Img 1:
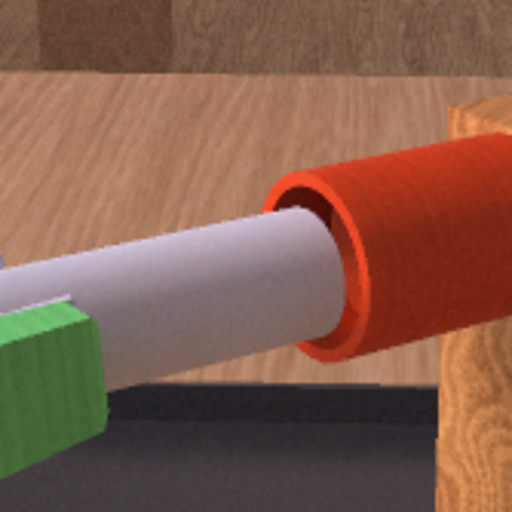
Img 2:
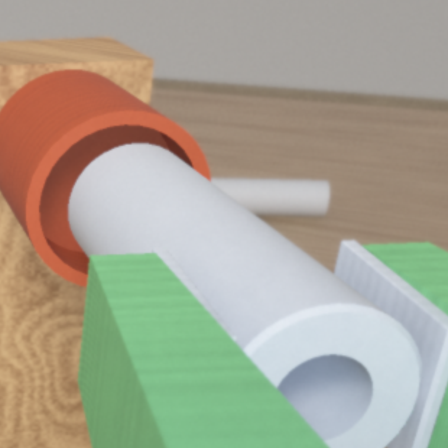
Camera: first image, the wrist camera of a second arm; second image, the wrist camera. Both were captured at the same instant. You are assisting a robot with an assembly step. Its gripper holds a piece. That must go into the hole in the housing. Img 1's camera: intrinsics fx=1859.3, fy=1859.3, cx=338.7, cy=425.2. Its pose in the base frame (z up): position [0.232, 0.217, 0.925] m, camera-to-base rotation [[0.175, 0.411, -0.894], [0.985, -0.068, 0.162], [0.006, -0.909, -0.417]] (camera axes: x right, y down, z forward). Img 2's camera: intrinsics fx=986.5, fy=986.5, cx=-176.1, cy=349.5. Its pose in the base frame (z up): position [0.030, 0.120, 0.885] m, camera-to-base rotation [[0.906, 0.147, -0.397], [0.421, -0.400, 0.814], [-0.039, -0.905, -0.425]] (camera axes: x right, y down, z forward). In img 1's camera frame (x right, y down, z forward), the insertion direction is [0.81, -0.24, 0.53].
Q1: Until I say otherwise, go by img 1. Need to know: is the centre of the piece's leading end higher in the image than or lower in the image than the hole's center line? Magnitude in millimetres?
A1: 0.4 mm lower

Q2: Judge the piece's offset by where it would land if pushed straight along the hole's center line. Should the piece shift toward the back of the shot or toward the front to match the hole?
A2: Toward the back

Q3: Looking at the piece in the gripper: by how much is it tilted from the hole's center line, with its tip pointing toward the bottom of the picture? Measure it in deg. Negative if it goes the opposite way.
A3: 0

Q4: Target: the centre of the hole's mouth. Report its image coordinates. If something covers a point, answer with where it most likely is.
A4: (312, 268)

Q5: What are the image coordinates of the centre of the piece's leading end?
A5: (307, 272)

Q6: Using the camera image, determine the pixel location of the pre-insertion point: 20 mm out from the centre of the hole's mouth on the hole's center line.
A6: (178, 299)

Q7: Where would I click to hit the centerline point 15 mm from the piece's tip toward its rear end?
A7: (206, 296)

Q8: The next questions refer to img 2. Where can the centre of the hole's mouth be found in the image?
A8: (118, 203)

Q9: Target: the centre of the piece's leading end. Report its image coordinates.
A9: (131, 205)

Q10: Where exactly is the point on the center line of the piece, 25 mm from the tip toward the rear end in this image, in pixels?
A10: (196, 271)

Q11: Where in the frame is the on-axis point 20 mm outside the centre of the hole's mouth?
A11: (165, 253)

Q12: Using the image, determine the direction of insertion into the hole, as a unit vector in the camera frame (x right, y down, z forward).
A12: [-0.01, -0.42, 0.91]

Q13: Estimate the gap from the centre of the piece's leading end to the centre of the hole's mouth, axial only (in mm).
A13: 1.6

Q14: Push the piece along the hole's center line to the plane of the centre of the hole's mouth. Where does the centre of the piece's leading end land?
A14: (127, 202)

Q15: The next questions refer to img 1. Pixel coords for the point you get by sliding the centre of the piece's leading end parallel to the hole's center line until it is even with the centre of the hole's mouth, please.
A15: (317, 270)
